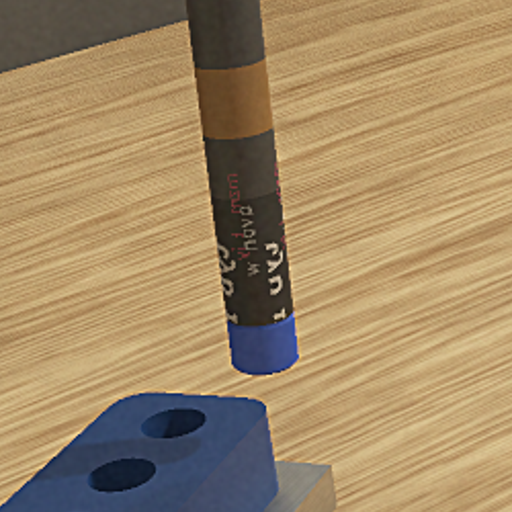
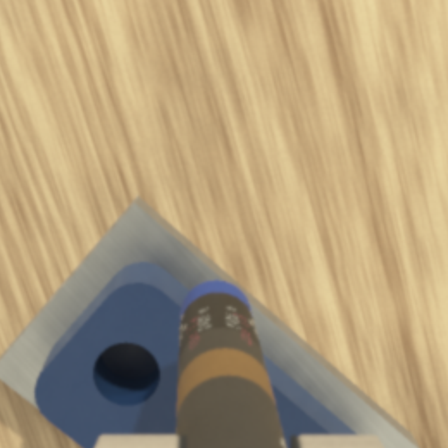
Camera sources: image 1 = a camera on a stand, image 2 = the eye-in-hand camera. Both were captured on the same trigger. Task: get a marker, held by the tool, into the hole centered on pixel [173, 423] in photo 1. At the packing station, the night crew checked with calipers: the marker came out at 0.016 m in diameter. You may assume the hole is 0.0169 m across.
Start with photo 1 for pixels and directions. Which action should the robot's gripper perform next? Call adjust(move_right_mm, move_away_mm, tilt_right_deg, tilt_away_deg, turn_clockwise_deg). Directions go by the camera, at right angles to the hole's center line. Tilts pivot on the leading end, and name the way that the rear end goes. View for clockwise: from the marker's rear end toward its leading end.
adjust(-24.9, 17.2, -2, 0, 0)
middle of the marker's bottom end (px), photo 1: (265, 363)
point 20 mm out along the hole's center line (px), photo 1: (159, 351)
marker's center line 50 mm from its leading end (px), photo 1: (241, 161)
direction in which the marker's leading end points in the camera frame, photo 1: [0.12, 0.91, 0.40]
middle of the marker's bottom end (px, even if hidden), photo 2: (215, 314)
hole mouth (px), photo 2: (126, 374)
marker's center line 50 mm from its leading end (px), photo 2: (222, 380)
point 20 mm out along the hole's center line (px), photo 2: (120, 402)
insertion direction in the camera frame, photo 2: [0.00, -0.34, 0.94]
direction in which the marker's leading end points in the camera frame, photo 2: [-0.01, -0.30, 0.95]
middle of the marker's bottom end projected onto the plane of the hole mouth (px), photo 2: (214, 293)
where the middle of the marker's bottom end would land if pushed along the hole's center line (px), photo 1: (277, 435)
